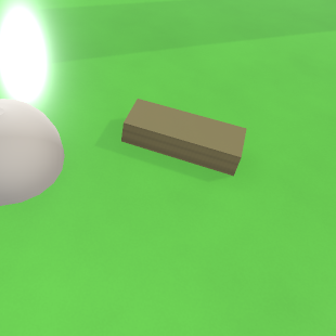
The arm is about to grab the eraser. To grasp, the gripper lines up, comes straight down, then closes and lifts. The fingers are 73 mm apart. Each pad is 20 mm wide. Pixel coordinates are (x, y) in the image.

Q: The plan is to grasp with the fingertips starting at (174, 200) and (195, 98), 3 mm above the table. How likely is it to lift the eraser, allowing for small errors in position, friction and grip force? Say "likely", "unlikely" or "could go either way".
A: likely
